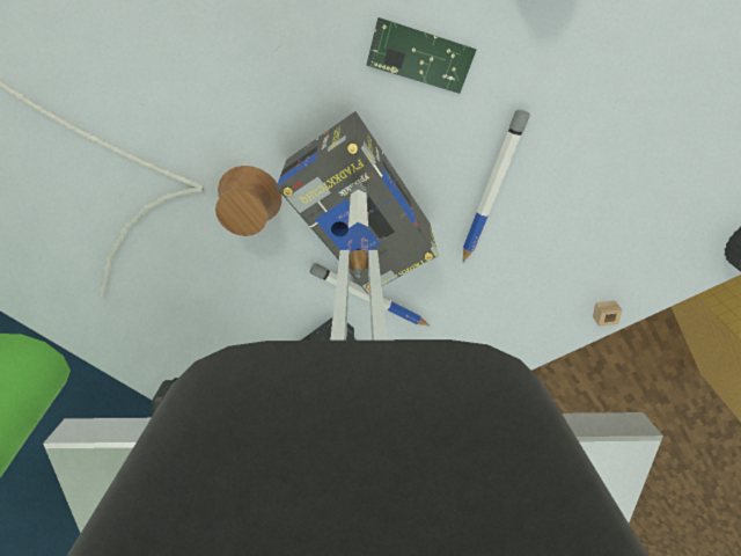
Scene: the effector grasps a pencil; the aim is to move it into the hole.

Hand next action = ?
Tilt the pencil's rear end 11.3 degrees to the far side, pivoting on its leading end. Shift the pencil 10 mm left and 30 mm to the far side. Then slide it straight in.
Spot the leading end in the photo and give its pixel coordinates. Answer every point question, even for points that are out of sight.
(358, 192)
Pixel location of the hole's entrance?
(339, 229)
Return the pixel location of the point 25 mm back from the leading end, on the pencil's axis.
(358, 203)
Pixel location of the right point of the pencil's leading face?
(365, 192)
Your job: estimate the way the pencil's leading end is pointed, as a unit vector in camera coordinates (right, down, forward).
[-0.03, -0.42, 0.91]
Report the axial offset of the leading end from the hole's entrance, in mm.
7
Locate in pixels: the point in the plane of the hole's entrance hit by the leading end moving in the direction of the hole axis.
(358, 186)
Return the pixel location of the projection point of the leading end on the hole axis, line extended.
(339, 235)
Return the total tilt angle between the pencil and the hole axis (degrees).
11.3
